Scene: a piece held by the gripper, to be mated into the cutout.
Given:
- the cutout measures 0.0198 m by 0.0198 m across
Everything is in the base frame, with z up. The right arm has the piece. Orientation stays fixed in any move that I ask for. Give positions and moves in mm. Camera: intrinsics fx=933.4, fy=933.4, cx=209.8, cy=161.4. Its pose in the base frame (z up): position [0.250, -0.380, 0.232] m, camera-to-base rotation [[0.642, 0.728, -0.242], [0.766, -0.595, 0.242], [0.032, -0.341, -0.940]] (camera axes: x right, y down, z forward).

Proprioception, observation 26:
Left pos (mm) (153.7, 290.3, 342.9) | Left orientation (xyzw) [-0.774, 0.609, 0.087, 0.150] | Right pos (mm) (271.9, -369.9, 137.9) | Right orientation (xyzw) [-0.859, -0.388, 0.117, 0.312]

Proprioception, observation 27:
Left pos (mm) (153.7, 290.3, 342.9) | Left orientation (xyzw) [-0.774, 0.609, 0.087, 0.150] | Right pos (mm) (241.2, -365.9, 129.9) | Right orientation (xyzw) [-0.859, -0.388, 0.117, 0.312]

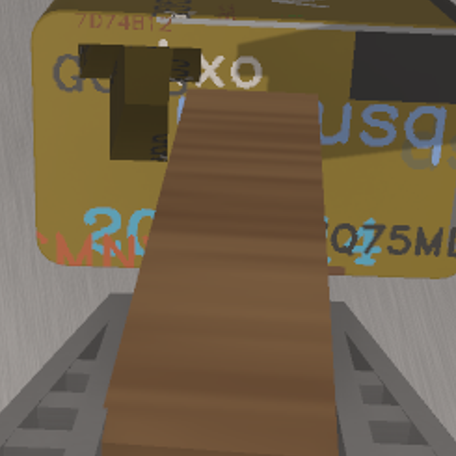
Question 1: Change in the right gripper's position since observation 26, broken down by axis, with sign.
(-30.7, 4.0, -8.0)

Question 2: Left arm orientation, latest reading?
[-0.774, 0.609, 0.087, 0.150]

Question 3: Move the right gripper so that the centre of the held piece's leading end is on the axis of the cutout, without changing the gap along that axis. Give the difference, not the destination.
(-12.8, -12.3, 1.2)
